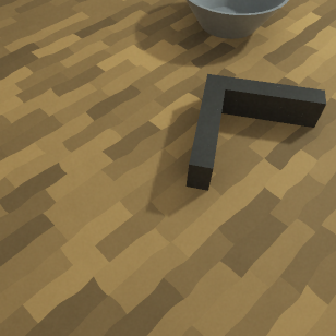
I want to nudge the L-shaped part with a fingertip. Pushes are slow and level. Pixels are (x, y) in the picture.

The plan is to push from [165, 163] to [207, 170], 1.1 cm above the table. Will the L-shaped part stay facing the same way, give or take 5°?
No.
